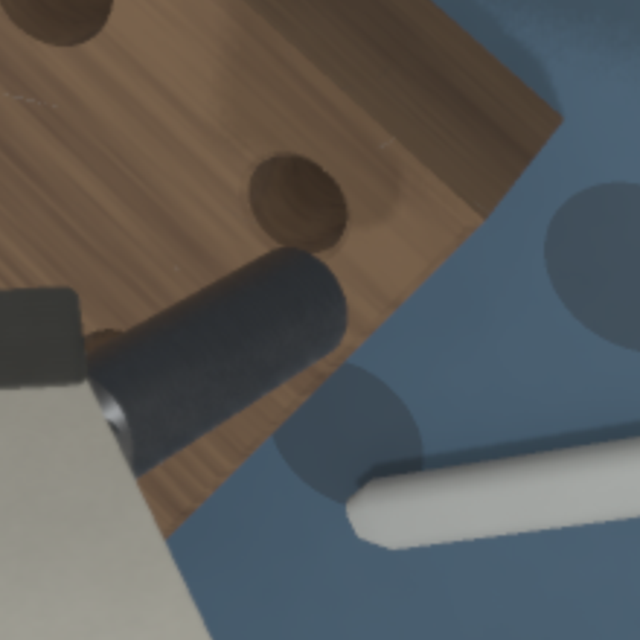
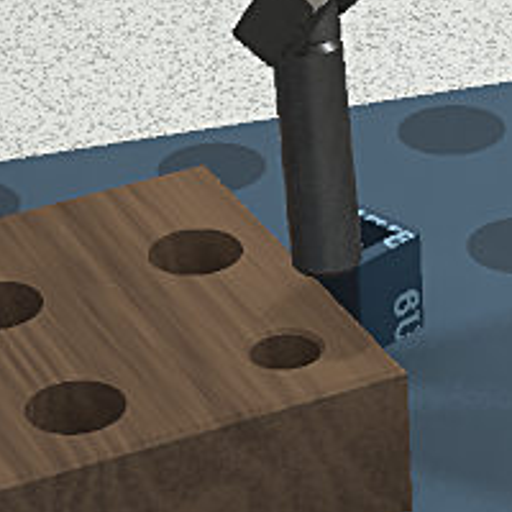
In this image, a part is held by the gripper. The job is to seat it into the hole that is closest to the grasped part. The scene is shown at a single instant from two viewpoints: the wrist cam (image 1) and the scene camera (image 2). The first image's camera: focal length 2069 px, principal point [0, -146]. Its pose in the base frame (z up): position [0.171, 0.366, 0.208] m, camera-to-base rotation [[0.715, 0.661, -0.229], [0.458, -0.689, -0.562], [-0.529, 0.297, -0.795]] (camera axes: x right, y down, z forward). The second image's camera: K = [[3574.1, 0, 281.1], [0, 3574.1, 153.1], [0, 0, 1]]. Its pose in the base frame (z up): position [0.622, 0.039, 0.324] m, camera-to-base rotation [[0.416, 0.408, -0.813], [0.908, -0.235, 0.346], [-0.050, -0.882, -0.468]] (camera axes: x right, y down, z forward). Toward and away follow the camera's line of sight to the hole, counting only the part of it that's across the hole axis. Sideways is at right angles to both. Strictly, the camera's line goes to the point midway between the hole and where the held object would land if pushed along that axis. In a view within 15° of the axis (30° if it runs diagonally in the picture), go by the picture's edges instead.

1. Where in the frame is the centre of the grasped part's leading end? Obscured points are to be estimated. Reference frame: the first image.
[303, 299]
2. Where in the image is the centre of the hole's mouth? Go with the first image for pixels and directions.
[294, 207]
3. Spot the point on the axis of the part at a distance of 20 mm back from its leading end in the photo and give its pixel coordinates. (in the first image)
[188, 368]
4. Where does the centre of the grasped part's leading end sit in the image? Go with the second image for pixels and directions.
[327, 267]
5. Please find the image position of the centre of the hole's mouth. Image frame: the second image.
[284, 348]
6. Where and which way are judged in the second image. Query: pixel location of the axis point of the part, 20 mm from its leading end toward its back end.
[316, 147]
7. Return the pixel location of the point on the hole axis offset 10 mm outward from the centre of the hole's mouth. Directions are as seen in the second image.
[281, 295]
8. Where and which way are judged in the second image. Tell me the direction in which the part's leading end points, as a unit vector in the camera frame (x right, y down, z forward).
[0.09, 0.95, 0.30]
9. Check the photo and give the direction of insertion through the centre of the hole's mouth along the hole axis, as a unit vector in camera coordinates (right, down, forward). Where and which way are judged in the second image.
[0.05, 0.88, 0.47]
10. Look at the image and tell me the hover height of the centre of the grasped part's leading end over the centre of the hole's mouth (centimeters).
1.7
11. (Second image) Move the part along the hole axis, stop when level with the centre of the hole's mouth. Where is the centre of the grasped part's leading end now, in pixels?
[332, 359]
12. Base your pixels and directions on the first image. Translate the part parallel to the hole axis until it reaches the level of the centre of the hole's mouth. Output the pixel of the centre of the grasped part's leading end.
[370, 223]
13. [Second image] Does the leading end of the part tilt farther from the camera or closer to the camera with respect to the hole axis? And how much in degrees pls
10.3 degrees closer
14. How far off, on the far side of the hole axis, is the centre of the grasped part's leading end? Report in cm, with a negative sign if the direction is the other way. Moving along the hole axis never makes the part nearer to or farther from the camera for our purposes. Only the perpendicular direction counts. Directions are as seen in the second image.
-0.4
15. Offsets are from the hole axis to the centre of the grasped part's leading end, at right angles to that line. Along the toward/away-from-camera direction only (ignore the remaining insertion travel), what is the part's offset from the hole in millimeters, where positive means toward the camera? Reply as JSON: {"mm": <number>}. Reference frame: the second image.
{"mm": 4}
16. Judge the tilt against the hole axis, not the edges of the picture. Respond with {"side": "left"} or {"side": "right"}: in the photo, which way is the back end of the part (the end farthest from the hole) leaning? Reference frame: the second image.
{"side": "left"}
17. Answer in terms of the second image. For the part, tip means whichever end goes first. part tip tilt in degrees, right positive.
2.3
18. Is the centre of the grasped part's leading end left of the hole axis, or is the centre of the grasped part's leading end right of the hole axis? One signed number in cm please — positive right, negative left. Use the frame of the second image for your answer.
+0.8
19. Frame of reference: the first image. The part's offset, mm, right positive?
7 mm
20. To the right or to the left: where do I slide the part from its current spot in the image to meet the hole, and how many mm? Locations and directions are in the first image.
To the left, 7 mm
